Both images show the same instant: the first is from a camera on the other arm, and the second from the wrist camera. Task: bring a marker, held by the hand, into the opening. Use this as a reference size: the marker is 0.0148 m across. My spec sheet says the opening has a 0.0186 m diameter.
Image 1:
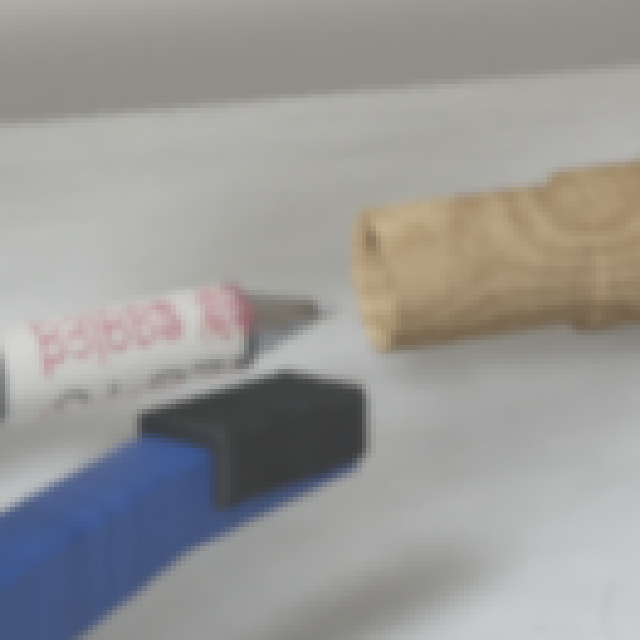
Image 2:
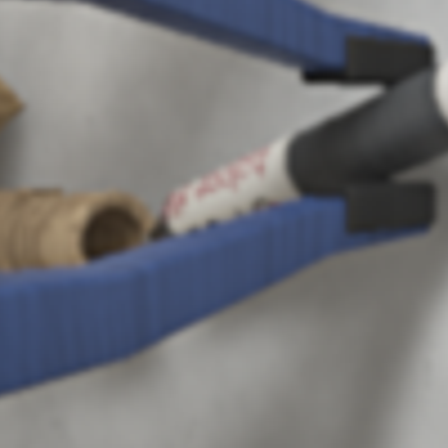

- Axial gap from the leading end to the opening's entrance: 6.7 mm
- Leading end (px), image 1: (337, 307)
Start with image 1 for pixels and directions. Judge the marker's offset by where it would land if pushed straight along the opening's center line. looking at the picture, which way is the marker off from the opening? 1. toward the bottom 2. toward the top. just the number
1
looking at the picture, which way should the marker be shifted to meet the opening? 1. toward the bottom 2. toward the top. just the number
2
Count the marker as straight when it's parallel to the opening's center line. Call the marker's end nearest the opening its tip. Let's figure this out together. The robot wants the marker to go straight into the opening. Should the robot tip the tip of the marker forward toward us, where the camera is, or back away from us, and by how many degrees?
Forward toward us, 13 degrees.
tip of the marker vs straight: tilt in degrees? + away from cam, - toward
+13°
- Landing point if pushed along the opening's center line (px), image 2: (130, 241)
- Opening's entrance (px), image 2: (118, 244)
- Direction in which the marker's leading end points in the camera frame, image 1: [0.86, -0.07, 0.51]
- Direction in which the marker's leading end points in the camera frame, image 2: [-0.73, 0.31, 0.61]
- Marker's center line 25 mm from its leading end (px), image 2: (204, 215)
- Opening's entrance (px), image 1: (371, 281)
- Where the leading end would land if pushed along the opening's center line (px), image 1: (373, 301)
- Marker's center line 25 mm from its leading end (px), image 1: (208, 333)
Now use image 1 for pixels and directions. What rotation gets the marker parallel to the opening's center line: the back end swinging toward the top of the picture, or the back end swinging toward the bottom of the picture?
Up
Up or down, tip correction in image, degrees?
Down 2°
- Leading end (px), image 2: (145, 241)
